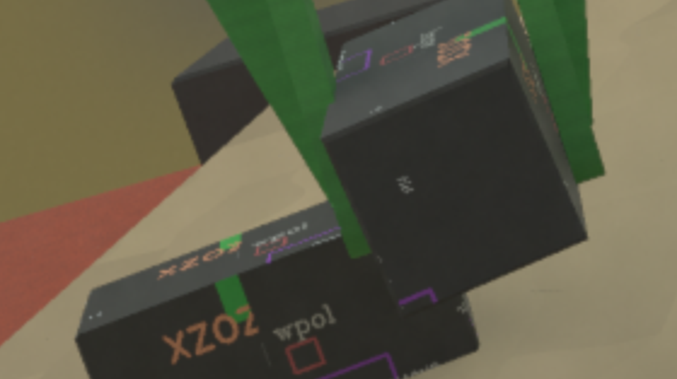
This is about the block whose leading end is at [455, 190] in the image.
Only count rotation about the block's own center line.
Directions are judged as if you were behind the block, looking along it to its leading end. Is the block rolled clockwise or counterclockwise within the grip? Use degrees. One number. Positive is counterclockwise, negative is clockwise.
-6
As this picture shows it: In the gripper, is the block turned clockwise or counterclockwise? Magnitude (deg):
counterclockwise, 6°
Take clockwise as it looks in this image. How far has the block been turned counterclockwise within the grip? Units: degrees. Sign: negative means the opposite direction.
6
